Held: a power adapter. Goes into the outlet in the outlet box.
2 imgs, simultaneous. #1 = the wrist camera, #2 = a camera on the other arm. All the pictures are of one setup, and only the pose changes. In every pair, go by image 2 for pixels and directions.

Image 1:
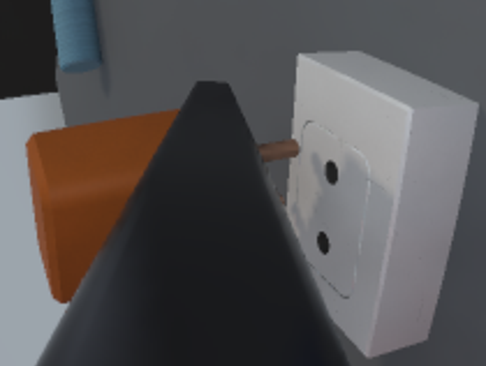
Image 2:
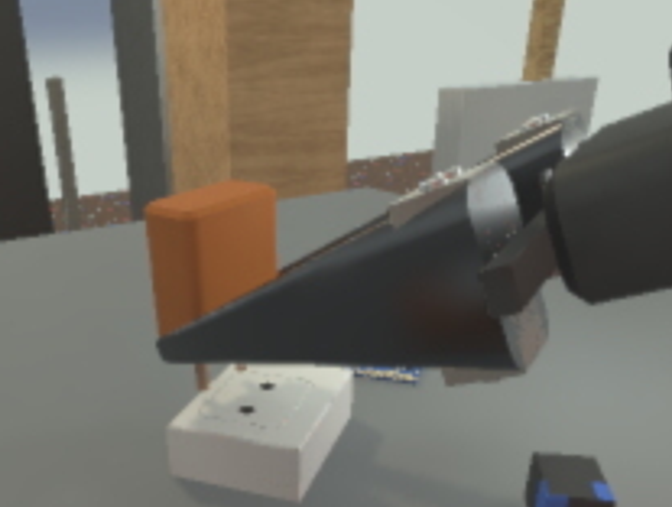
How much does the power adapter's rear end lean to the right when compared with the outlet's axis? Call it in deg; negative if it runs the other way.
-1
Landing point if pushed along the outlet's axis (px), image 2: (223, 387)

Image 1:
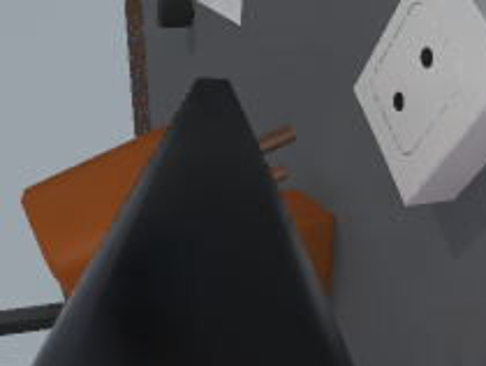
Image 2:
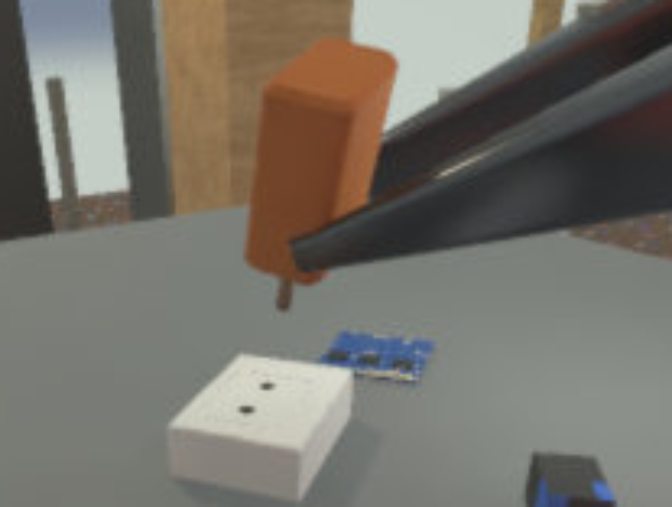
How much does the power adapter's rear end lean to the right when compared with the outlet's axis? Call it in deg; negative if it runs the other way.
8
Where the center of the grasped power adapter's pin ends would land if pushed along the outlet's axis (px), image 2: (294, 414)

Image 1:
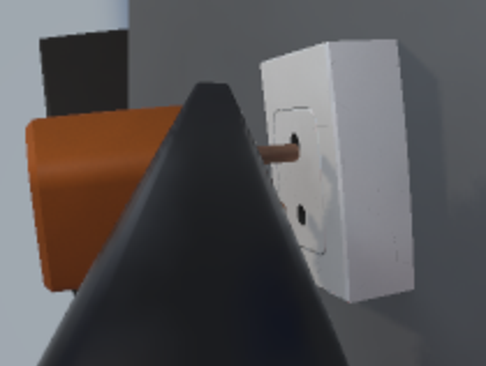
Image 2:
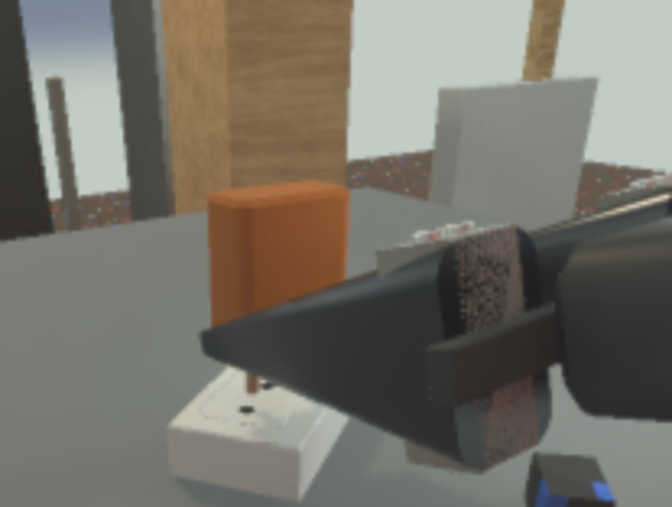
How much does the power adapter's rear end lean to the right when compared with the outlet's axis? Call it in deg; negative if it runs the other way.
1
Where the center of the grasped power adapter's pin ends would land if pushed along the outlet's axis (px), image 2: (276, 399)

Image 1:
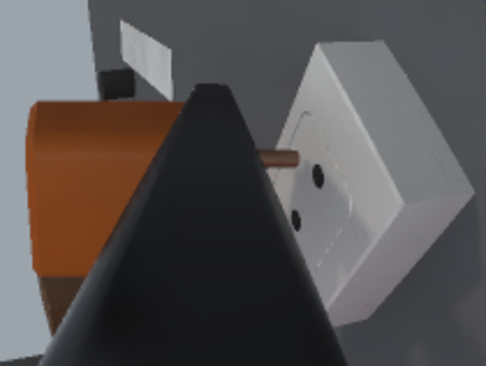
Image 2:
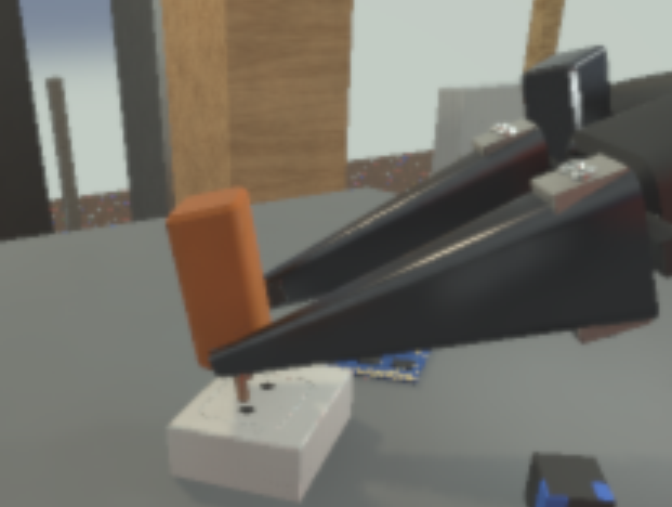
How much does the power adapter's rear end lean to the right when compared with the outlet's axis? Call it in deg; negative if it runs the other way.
-9
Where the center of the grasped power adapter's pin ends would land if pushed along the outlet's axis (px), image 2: (246, 397)
